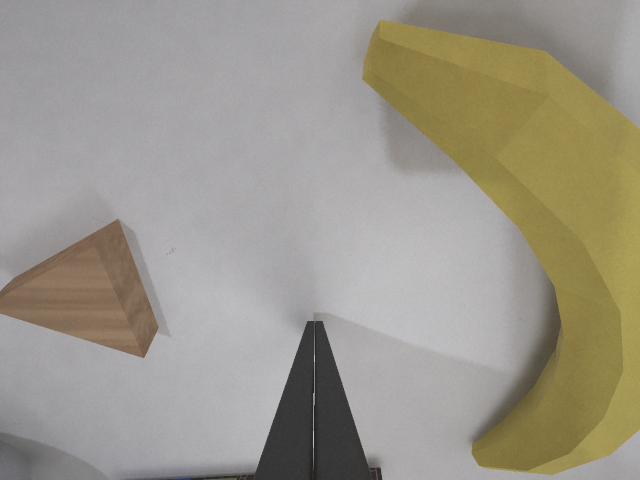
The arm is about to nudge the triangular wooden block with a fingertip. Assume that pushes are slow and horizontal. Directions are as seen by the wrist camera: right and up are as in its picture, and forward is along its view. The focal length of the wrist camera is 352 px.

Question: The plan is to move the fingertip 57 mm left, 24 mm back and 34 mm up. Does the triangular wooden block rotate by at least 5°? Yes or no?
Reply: Yes
